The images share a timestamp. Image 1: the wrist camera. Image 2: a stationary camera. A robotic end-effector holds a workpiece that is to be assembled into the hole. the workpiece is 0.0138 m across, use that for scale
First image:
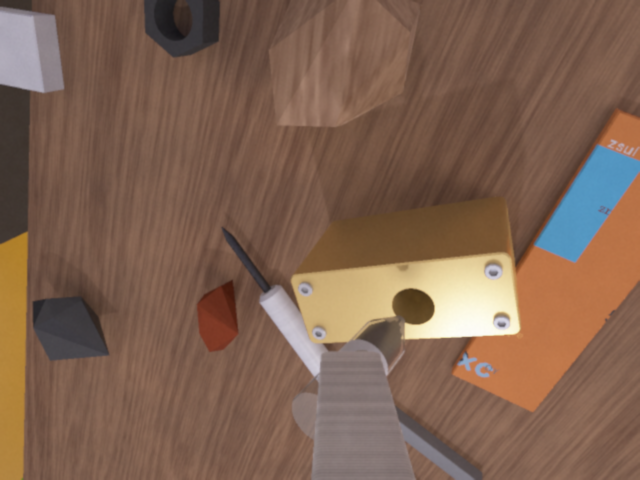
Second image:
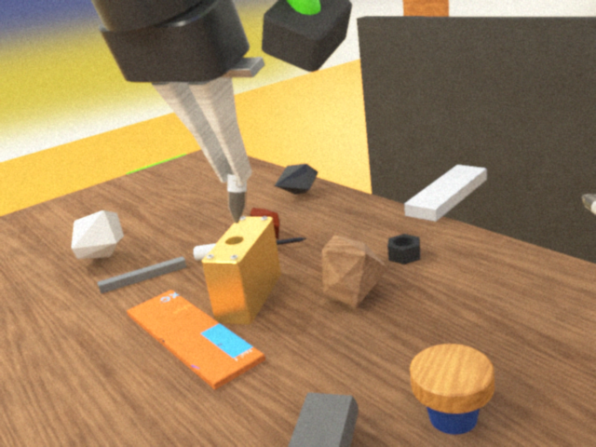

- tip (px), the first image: [399, 320]
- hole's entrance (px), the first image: [413, 306]
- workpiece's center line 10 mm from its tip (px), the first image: [386, 336]
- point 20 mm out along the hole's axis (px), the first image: [404, 342]
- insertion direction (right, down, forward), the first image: [0.30, -0.41, 0.86]
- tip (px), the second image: [236, 223]
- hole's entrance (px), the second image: [234, 240]
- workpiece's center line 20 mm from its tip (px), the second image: [236, 196]
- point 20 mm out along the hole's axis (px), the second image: [229, 216]
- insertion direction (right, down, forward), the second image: [0.13, 0.90, 0.41]
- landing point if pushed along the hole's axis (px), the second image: [239, 239]
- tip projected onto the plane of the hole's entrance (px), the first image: [406, 297]
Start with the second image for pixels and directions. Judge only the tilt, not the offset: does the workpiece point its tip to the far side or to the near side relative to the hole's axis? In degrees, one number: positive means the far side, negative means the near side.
-9
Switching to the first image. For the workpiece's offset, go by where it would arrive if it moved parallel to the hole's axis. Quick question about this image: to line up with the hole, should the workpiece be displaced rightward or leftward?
It should be displaced rightward.
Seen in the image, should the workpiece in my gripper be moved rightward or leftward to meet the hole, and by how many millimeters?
Rightward, 3.0 mm
